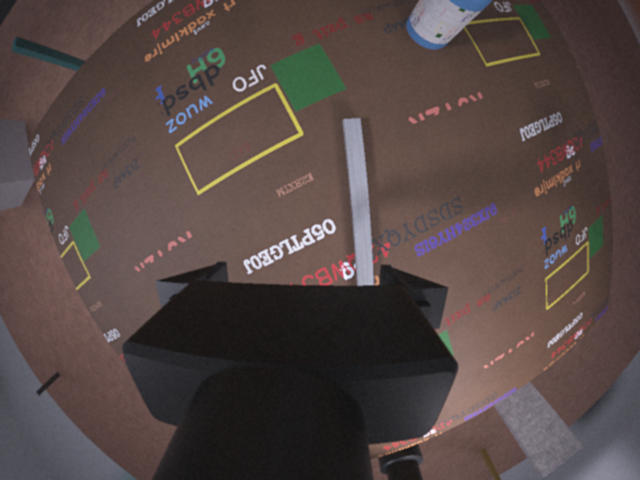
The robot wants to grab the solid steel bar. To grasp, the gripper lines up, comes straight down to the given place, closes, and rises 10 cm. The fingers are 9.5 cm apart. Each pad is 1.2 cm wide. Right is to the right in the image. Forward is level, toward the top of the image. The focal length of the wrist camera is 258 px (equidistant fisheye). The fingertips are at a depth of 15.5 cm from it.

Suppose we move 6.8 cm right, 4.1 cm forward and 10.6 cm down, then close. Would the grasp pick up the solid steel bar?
Yes.

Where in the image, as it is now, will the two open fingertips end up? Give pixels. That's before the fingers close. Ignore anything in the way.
[330, 195] and [421, 199]

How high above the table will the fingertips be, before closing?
0.7 cm

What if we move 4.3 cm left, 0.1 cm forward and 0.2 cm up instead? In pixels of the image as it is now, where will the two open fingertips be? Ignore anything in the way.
[170, 270] and [309, 276]

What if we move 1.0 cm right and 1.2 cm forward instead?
[241, 255] and [396, 257]

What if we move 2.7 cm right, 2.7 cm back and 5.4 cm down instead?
[283, 281] and [393, 281]

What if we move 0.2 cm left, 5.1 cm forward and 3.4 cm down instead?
[236, 189] and [369, 190]

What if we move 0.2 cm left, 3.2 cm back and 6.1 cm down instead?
[252, 282] and [359, 284]

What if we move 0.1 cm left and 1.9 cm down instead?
[235, 263] and [372, 266]

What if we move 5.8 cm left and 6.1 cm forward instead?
[145, 181] and [282, 174]

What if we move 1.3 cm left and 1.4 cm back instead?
[213, 292] and [358, 297]
